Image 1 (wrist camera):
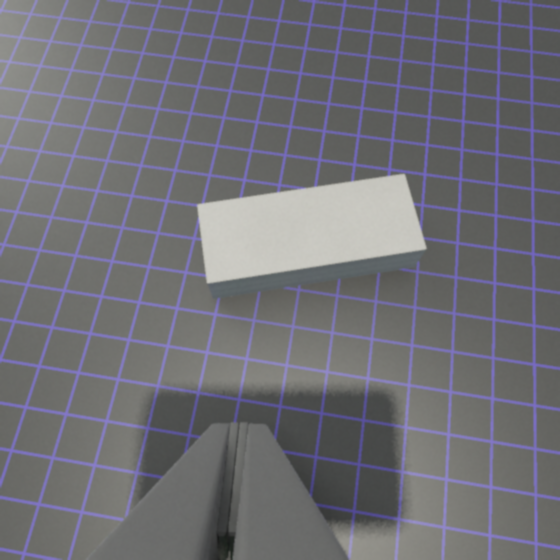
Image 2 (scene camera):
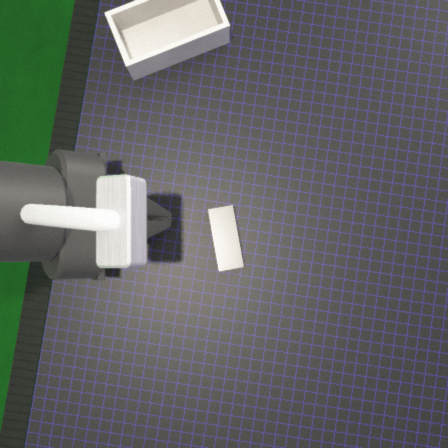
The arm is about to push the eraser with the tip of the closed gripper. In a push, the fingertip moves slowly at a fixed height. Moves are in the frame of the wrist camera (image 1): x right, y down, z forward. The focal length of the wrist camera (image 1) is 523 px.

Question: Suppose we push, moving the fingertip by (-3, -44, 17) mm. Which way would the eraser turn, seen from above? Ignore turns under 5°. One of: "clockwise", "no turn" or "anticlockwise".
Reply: clockwise

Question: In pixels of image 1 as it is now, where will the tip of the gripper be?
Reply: (234, 254)

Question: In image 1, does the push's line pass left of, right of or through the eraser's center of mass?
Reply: Left of it
